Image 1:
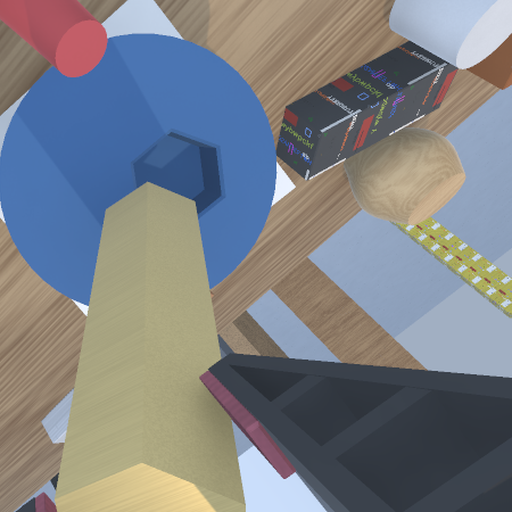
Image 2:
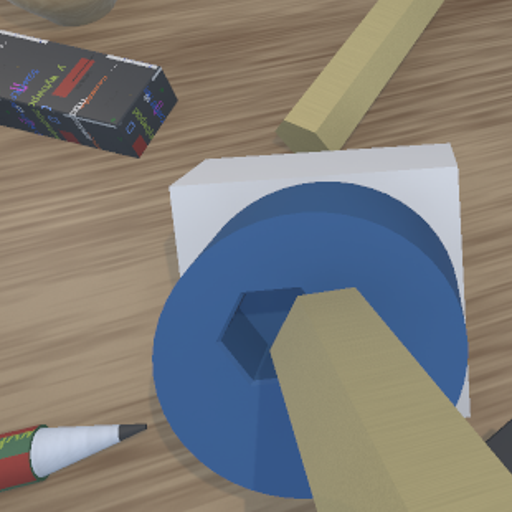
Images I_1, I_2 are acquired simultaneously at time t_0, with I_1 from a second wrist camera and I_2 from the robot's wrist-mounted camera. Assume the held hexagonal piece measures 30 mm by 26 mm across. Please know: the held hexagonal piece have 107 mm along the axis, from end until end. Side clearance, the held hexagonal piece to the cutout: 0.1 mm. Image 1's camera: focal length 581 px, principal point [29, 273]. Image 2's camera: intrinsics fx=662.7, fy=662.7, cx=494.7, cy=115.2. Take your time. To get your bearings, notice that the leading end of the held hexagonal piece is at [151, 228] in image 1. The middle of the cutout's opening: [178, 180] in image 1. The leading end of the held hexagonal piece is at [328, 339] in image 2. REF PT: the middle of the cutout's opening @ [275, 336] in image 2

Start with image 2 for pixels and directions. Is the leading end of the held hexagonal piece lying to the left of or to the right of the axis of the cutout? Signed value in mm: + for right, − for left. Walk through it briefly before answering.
Tip at [328, 339], cutout at [275, 336]
Gap along the axis ≈ 12.4 mm
Pushed straight in, it lands at [333, 318]
Its miss has a component of 50.1 px right
Scale that way ≈ 3.59 px/mm
Offset = 50.1 / 3.59 = 14.0 mm
Final answer: 14.0
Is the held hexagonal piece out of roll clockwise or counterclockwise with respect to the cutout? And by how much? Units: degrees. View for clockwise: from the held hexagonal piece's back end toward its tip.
clockwise, 2°
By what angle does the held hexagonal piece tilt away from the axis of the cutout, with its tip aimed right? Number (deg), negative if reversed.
-14
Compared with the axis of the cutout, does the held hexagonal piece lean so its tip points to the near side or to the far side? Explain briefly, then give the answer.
Tip at [328, 339]
50 mm back along its center line: [375, 424]
If it were straight, that would be at [299, 465]
The difference has a component of 48.4 px to the near side
At about 4.8 px/mm, that's 48.4 / 4.8 = 10.1 mm
Its back end leans asin(10.1 / 50) = 12° that way, so its tip points to the far side
Final answer: far side
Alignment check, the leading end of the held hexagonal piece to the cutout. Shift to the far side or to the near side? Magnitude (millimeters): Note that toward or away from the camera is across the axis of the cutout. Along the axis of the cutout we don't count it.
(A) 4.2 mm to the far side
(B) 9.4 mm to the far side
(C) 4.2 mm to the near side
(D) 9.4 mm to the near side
B
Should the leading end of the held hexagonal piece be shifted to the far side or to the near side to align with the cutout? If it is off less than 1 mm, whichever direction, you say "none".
far side
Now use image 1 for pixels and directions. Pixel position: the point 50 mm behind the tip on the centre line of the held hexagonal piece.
[151, 319]
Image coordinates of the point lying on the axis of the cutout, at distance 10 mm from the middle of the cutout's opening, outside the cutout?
[185, 182]
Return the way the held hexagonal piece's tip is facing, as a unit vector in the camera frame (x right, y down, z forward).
[0.18, -0.48, 0.86]
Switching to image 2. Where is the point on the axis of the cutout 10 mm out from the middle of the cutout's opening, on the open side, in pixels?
[268, 354]
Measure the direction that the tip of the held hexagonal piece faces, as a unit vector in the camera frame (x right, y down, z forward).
[-0.41, -0.03, 0.91]
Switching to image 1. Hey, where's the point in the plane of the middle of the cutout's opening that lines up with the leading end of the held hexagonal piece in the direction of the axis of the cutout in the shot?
[144, 222]
